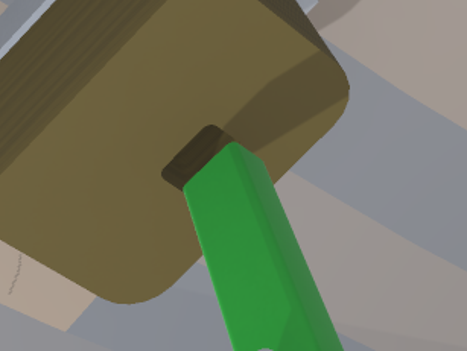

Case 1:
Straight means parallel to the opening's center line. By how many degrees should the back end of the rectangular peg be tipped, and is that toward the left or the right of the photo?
2°, toward the right.

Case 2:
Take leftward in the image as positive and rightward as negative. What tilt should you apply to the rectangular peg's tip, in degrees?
2°

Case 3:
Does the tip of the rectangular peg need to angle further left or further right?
Further left

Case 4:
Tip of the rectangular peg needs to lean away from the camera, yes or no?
Yes

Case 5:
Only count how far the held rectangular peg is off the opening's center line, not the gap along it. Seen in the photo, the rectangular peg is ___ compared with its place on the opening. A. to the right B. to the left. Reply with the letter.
A

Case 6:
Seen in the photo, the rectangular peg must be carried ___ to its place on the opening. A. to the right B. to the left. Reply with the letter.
B

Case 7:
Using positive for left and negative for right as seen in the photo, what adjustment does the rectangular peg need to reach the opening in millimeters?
+2.0 mm

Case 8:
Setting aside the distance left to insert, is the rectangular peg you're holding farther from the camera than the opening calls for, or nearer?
Nearer

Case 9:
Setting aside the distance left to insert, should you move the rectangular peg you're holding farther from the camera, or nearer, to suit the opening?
Farther
